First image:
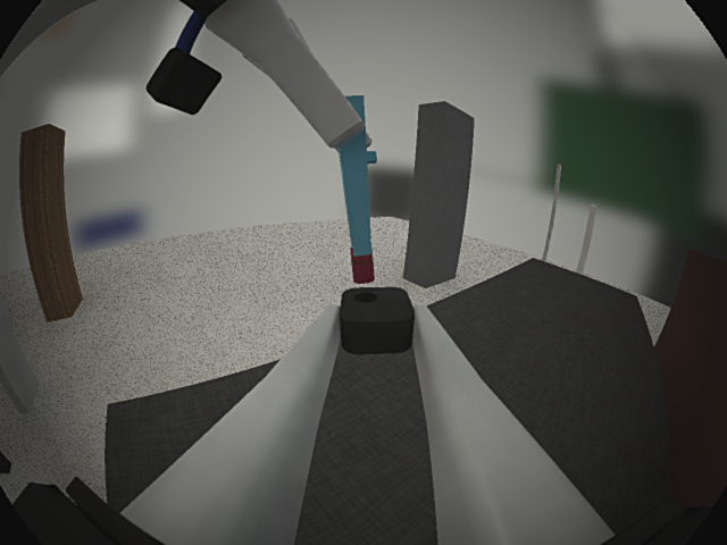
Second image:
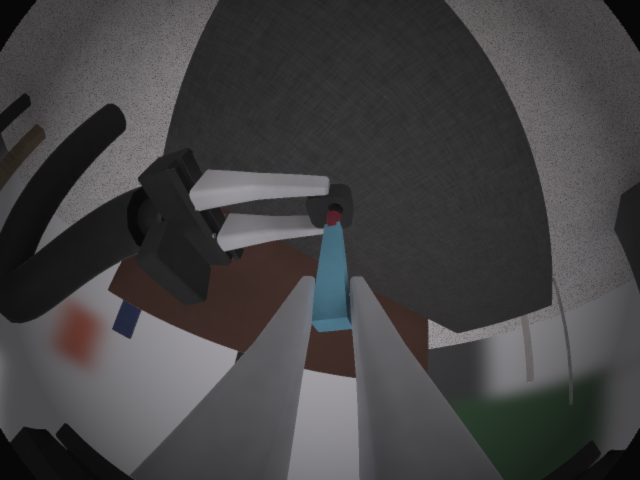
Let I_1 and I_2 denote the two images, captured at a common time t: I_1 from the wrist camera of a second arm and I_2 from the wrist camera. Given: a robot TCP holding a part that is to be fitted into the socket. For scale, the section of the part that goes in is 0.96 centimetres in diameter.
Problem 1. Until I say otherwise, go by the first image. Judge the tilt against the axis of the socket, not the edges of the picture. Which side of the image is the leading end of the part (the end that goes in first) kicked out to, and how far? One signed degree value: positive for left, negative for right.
-4°
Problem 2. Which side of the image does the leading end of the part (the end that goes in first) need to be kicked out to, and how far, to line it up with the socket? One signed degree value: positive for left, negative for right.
4°
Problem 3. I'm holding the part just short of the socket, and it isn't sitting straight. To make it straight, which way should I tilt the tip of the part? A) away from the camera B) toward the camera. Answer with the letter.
A
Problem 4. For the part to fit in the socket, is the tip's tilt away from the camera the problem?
No
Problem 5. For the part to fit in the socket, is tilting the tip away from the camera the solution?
Yes
